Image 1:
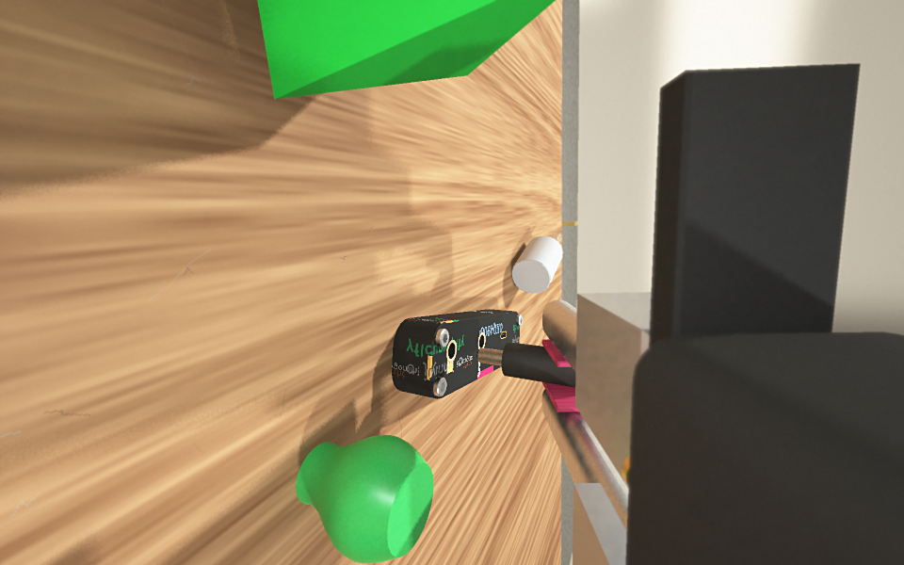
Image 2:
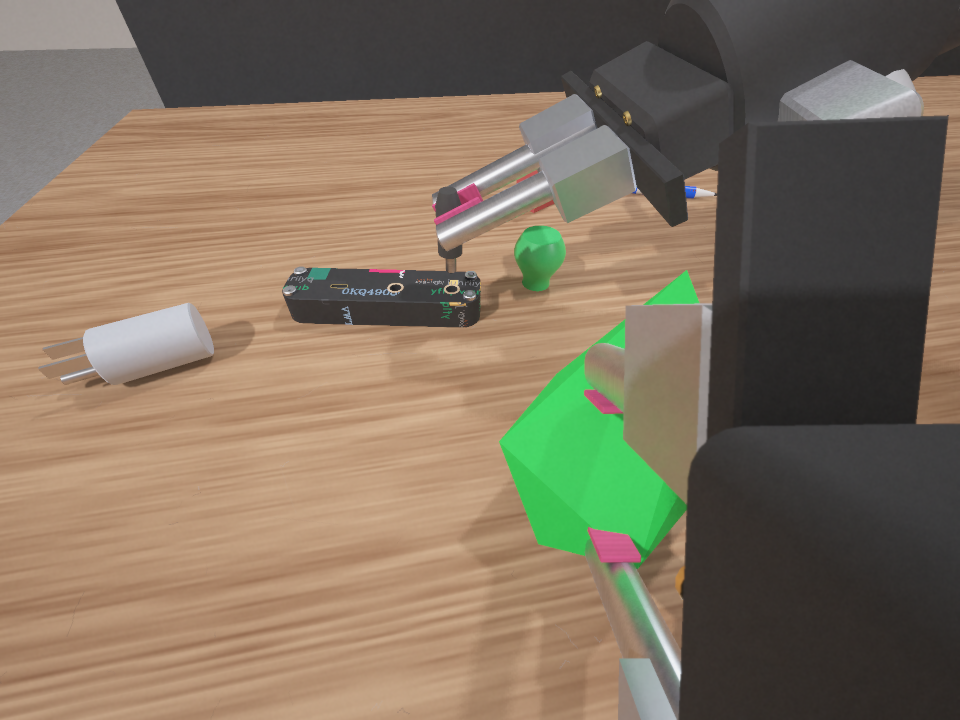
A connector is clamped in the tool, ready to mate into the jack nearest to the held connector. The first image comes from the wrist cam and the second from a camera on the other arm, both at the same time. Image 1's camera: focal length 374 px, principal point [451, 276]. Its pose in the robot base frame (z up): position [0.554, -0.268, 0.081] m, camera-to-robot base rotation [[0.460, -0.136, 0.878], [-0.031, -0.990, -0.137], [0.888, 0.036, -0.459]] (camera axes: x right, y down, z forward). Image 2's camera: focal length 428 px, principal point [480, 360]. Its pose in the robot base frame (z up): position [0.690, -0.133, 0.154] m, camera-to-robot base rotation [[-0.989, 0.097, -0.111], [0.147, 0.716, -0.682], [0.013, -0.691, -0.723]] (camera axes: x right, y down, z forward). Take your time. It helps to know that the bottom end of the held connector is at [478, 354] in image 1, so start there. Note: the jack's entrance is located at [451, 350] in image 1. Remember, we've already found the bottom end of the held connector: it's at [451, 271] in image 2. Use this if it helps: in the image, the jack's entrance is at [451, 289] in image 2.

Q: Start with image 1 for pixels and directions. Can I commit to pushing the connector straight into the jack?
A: Yes. It's lined up and straight, so guide it straight in.
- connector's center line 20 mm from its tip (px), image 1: [532, 362]
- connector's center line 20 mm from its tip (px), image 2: [449, 235]
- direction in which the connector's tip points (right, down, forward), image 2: [-0.01, 0.69, 0.72]
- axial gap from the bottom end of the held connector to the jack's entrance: 11.3 mm
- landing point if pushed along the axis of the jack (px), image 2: [452, 289]
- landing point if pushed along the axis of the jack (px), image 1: [451, 350]
